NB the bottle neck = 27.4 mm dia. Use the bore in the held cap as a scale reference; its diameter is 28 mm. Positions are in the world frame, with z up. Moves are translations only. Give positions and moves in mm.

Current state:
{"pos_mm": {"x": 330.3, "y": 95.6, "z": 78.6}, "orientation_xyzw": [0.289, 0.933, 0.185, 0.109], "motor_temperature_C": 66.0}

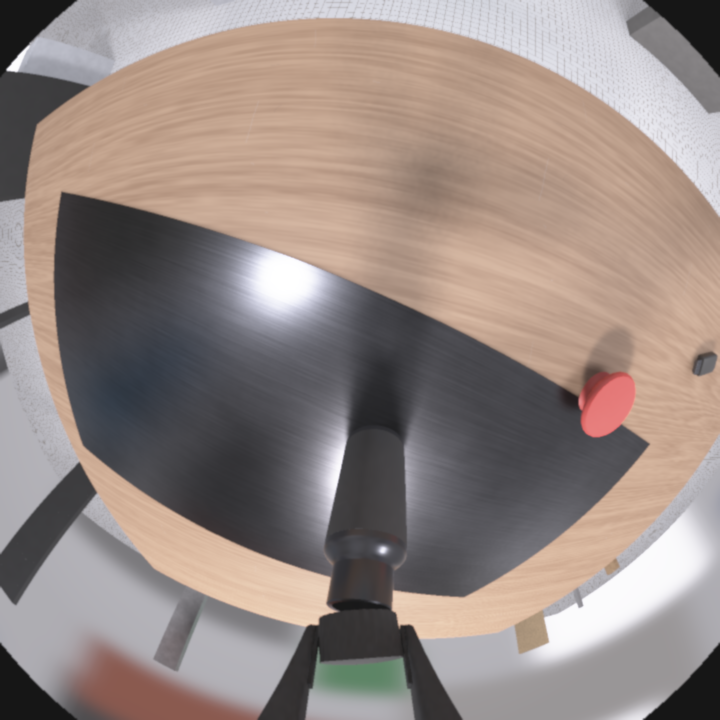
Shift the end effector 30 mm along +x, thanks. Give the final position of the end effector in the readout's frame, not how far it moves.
{"x": 360.3, "y": 95.6, "z": 78.6}
